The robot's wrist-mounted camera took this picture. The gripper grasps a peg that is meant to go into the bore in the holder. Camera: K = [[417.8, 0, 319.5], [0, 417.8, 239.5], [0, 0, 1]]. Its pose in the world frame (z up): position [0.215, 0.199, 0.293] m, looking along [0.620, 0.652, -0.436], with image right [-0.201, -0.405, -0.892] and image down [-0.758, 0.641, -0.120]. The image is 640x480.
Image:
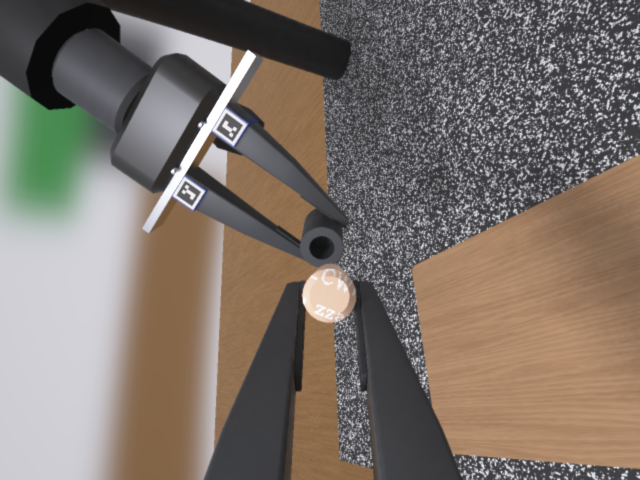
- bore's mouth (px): (321, 247)
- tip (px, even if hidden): (330, 279)
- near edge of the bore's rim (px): (322, 236)
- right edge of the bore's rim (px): (334, 248)
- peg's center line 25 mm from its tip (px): (330, 283)
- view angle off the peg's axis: 3 degrees
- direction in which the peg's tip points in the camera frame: [0.03, 0.04, 1.00]
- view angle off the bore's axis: 22 degrees
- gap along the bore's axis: 61 mm
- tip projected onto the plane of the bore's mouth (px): (330, 234)
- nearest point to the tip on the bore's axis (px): (318, 296)

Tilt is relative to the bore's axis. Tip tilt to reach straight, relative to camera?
23° toward the camera.

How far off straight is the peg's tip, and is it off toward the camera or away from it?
23°, away from the camera

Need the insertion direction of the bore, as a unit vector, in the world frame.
[0.84, 0.37, -0.39]

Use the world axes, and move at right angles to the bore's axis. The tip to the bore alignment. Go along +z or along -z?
+z

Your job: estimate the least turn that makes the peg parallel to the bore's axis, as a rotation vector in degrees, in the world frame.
[-5, -10, -20]

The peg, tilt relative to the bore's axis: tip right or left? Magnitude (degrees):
1 degree right

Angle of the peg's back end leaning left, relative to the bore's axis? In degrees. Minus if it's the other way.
1

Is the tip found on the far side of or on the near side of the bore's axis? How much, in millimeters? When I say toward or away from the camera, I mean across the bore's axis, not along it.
9 mm to the near side

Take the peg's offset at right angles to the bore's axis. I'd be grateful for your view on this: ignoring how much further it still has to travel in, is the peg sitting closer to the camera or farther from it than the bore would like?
closer

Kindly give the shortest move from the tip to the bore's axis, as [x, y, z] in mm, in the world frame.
[-3.1, 9.5, 2.3]

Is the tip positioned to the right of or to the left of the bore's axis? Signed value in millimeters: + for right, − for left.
5

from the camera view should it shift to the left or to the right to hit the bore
to the left
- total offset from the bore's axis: 10 mm
